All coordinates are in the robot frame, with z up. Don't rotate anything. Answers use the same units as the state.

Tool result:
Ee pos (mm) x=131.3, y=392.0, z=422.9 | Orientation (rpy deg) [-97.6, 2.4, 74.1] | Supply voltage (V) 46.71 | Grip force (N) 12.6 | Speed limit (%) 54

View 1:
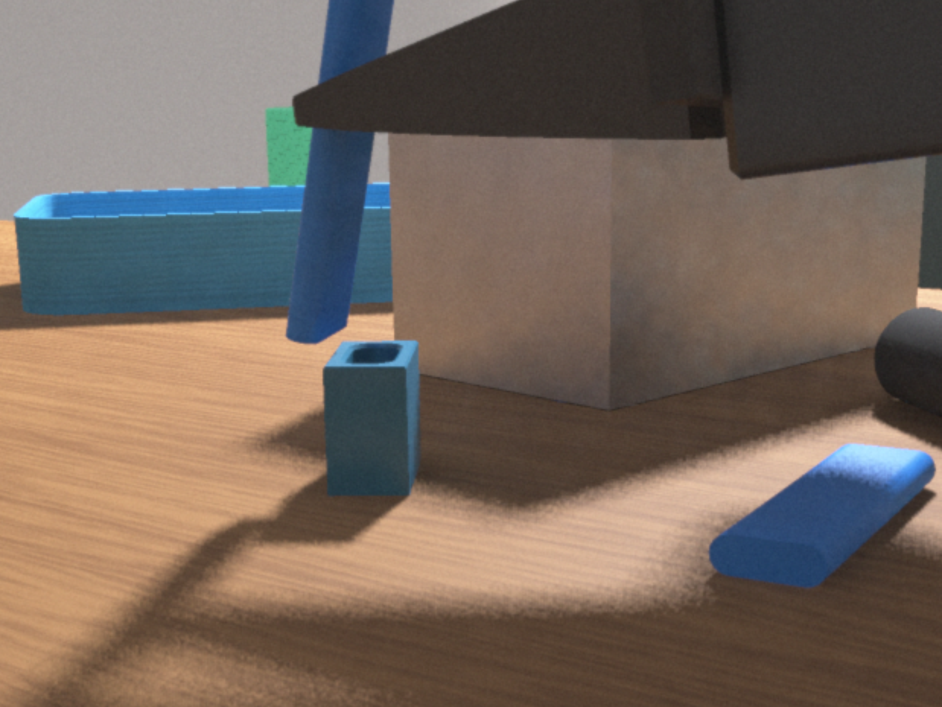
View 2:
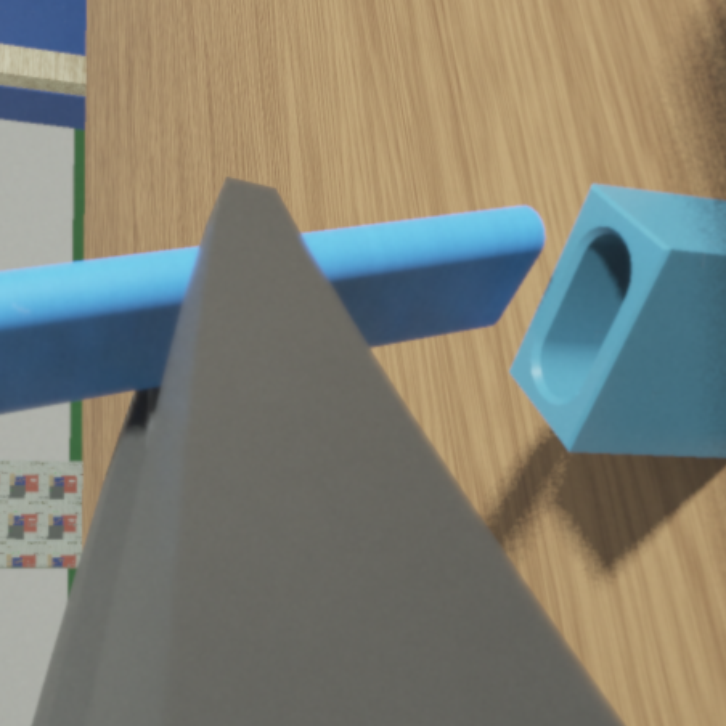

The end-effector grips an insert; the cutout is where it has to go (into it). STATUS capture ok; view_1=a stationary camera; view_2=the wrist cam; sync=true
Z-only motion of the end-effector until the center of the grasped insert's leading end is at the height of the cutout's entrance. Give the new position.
x=131.3, y=392.0, z=418.6
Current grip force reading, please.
12.6 N
